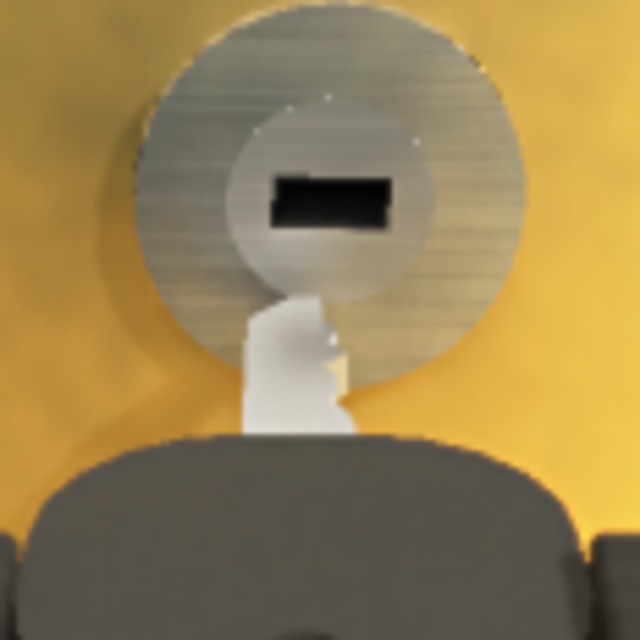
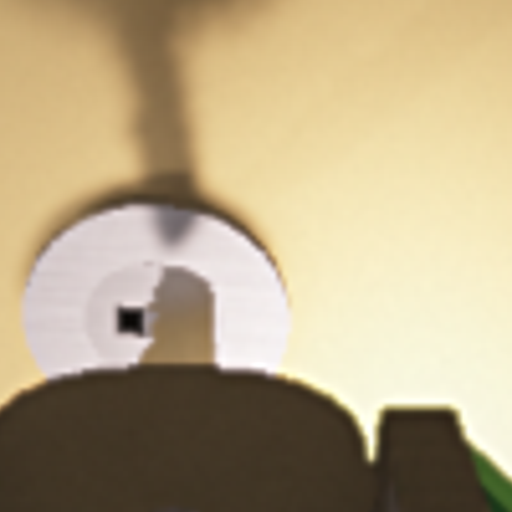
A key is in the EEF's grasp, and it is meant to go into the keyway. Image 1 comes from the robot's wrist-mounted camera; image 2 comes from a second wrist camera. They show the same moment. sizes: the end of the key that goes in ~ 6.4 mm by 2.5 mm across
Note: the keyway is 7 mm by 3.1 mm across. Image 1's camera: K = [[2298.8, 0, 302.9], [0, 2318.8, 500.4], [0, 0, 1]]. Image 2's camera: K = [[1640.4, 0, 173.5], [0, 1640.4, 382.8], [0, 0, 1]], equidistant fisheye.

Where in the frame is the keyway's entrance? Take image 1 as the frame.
(331, 203)
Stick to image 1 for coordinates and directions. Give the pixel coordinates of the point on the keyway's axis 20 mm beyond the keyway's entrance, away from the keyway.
(355, 304)
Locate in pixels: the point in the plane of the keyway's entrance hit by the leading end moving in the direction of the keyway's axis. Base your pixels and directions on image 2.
(175, 263)
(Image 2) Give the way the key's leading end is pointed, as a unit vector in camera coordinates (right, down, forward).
[0.00, -0.48, 0.87]
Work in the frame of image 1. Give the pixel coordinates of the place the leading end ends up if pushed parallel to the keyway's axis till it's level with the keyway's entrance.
(301, 304)
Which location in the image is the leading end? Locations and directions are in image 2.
(174, 280)
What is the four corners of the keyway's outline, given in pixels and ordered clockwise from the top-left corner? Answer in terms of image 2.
(115, 305), (196, 309), (194, 339), (114, 335)
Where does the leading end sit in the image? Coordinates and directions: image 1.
(303, 317)
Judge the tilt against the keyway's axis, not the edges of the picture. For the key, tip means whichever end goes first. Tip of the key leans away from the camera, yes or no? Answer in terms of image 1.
No
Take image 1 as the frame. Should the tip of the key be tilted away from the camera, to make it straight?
Yes
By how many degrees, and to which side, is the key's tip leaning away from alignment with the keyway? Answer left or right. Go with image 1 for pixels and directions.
4 degrees, right
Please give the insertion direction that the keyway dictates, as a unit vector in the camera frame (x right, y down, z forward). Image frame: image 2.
[0.05, -0.59, 0.81]
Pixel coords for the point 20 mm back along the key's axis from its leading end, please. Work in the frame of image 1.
(303, 480)
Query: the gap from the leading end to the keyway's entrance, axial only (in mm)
2.7 mm
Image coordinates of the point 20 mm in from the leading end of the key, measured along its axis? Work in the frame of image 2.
(174, 398)
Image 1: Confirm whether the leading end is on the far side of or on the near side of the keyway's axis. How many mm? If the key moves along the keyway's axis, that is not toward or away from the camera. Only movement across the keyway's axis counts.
Far side, 5.7 mm
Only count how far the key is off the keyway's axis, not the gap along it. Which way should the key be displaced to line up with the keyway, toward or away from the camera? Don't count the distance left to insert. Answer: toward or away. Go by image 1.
toward
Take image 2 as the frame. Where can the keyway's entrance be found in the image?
(155, 322)
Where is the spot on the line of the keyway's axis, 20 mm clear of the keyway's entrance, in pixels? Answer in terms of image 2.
(139, 466)
